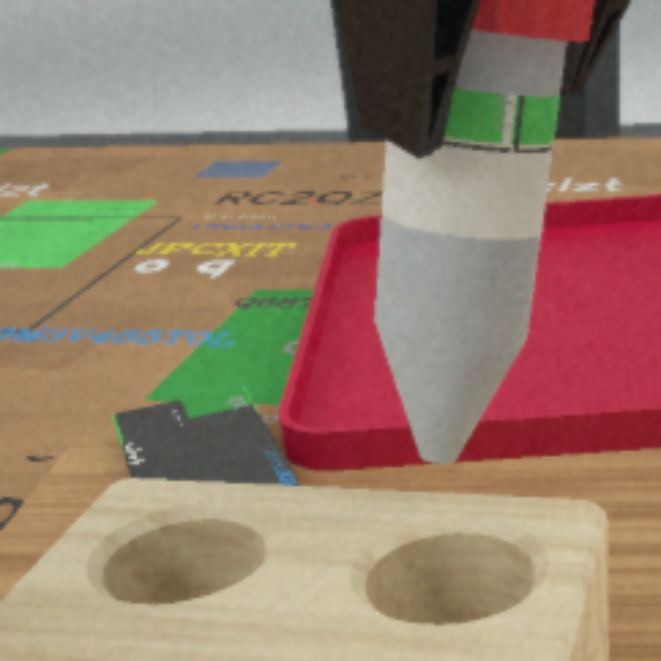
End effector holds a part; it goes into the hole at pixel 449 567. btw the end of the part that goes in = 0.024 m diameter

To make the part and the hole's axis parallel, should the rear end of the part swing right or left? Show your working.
Lower end at [438, 456]
50 mm back along its center line: [471, 131]
If it were straight, that would be at [404, 137]
The difference has a component of 67.9 px right
At about 7.01 px/mm, that's 67.9 / 7.01 = 9.7 mm
Its rear end leans asin(9.7 / 50) = 11° that way, so its lower end points left
So: Left
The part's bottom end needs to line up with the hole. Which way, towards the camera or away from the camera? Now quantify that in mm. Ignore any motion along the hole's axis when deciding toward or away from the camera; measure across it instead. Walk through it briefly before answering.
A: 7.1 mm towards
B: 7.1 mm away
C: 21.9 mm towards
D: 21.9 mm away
Lower end at [438, 456], hole at [449, 567]
Gap along the axis ≈ 7.8 mm
Pushed straight in, it lands at [442, 498]
Its miss has a component of 69.0 px away from the camera
Scale that way ≈ 3.15 px/mm
Offset = 69.0 / 3.15 = 21.9 mm
So: C
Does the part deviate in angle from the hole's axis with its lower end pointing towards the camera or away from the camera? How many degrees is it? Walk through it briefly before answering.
If it were straight, the part would be seen about 63° from end-on
It's seen about 69° from end-on
Its rear end leans 69 - 63 = 6° away from the camera, so its lower end points towards the camera
So: 6 degrees towards
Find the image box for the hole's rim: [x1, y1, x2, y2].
[363, 522, 535, 616]
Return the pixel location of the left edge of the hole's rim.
[363, 576]
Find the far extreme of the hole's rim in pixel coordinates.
[444, 523]
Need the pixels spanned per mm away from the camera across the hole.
3.5
